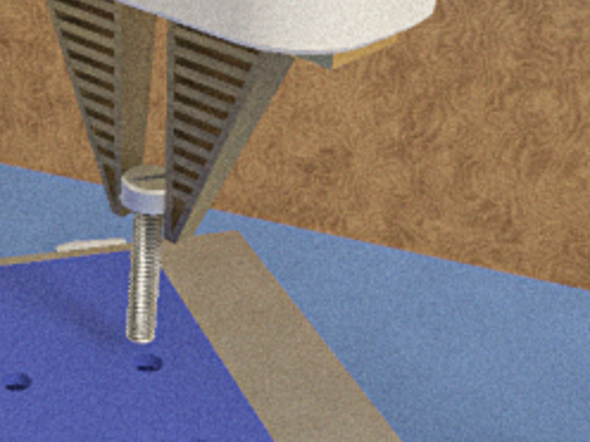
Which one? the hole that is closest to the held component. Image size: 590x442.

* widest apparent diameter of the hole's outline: 31 px
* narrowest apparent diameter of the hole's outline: 18 px
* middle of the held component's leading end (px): (140, 335)
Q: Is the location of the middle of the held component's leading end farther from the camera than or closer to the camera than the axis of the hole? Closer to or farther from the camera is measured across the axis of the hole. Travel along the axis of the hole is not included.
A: farther
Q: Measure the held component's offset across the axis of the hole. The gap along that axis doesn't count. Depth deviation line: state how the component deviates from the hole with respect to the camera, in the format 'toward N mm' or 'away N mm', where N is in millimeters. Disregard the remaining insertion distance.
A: away 3 mm
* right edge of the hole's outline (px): (163, 364)
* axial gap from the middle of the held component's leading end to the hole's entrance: 7 mm
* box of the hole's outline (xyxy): [132, 354, 163, 372]
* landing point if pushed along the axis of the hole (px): (138, 356)
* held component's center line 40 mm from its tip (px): (149, 207)
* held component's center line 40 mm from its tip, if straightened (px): (149, 207)
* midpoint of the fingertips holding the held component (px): (151, 223)
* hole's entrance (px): (148, 363)
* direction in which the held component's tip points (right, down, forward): [-0.02, 0.88, 0.47]
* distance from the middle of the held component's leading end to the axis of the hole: 4 mm
